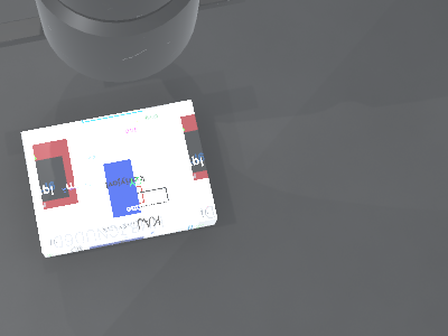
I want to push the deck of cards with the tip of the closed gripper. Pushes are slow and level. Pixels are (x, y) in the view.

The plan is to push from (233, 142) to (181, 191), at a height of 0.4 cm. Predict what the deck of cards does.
It slides, and turns clockwise by about 15° (seen from above).
